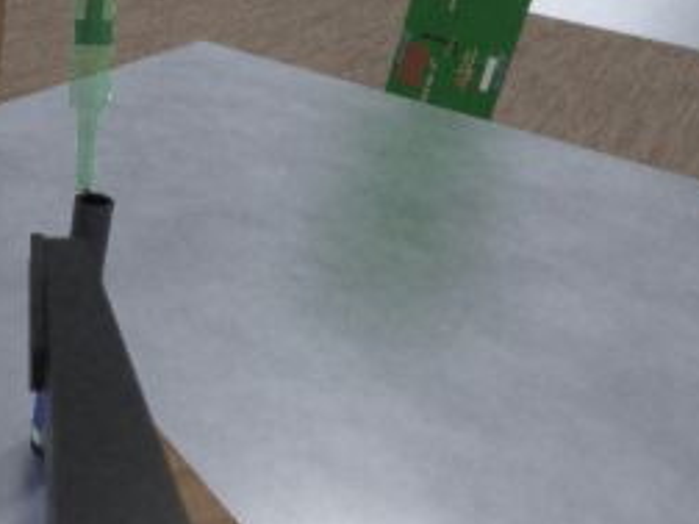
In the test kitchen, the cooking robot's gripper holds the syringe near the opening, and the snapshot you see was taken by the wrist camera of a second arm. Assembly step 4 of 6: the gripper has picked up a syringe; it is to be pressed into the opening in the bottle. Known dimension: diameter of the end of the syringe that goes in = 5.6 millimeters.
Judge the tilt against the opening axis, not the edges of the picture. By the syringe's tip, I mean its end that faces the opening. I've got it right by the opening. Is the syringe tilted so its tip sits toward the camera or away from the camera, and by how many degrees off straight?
Tip toward the camera, 16°
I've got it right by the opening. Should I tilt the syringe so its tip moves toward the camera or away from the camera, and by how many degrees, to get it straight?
Tip away from the camera, 16°
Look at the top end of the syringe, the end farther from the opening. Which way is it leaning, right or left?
Left
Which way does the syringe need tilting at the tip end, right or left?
Left
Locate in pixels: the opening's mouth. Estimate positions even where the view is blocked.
(94, 200)
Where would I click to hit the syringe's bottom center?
(84, 189)
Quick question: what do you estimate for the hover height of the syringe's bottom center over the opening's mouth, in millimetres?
2.7
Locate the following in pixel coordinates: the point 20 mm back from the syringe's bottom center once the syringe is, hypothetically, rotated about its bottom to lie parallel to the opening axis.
(94, 117)
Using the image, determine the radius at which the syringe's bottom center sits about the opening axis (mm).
3.2
